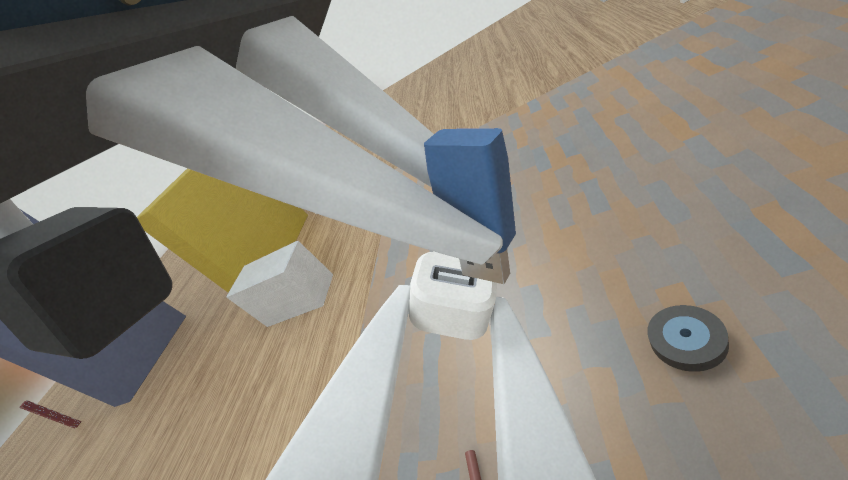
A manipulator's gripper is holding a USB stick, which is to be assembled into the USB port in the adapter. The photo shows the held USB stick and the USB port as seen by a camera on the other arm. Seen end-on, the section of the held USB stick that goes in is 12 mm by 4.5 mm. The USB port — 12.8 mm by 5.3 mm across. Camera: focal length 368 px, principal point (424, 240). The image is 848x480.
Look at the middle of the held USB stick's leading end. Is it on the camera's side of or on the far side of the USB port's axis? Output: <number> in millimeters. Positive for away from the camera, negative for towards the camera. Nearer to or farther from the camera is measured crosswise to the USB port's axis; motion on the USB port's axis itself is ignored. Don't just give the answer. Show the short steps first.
Tip at (486, 274), USB port at (453, 276)
Gap along the axis ≈ 12.1 mm
Pushed straight in, it lands at (478, 303)
Its miss has a component of 21.4 px towards the camera
Scale that way ≈ 2.53 px/mm
Offset = 21.4 / 2.53 = 8.5 mm
=> -8.5
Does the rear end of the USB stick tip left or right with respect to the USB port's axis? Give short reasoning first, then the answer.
Tip at (486, 274)
30 mm back along its center line: (468, 173)
If it were straight, that would be at (510, 177)
The difference has a component of 41.9 px left
At about 4.71 px/mm, that's 41.9 / 4.71 = 8.9 mm
Its rear end leans asin(8.9 / 30) = 17° that way, so its tip points right
=> Left
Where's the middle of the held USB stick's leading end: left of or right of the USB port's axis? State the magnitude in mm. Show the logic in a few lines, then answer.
Tip at (486, 274), USB port at (453, 276)
Gap along the axis ≈ 12.1 mm
Pushed straight in, it lands at (478, 303)
Its miss has a component of 29.9 px right
Scale that way ≈ 3.4 px/mm
Offset = 29.9 / 3.4 = 8.8 mm
=> 8.8 mm right
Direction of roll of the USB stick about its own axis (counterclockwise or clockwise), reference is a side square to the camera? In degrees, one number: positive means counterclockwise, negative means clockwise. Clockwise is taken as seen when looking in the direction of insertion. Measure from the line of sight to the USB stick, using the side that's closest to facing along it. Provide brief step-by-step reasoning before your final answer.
Across its tip, its midline runs from (465, 270) to (507, 279)
Square to the camera, that would run from (463, 278) to (508, 271)
So it's rolled about 30° clockwise
=> -30
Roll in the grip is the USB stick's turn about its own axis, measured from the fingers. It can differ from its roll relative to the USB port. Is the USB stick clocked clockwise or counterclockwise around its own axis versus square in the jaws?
Clockwise
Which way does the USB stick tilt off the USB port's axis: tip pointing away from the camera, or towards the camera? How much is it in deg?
2 deg towards
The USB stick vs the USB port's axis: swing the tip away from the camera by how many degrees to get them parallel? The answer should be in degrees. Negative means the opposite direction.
+2
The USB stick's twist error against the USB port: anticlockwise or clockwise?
The twist error is clockwise.
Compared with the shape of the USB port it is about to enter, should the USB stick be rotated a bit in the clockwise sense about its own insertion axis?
No
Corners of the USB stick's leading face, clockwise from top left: (469, 265), (510, 273), (504, 285), (462, 275)
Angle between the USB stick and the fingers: 46 deg
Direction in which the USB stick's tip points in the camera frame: [0.22, 0.79, 0.57]
